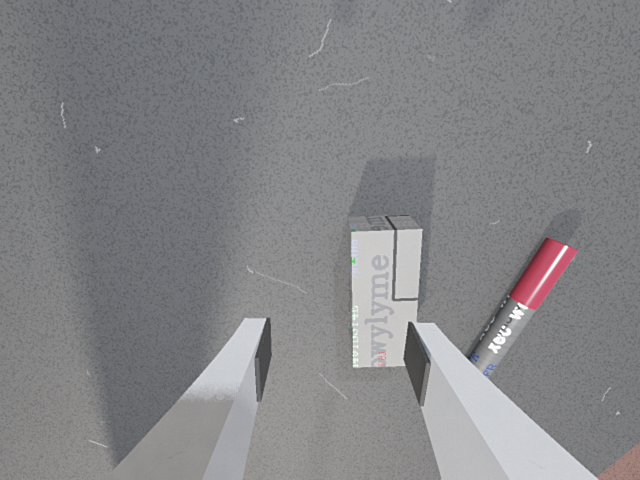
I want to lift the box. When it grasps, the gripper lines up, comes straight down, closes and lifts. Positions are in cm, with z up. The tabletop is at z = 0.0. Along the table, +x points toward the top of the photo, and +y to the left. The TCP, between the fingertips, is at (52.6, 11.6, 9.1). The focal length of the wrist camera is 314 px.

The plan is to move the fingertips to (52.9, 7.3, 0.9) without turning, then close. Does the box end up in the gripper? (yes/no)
no

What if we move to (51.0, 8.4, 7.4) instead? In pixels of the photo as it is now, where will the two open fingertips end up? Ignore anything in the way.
(361, 344) and (473, 347)

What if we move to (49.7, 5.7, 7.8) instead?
(432, 380) and (543, 383)
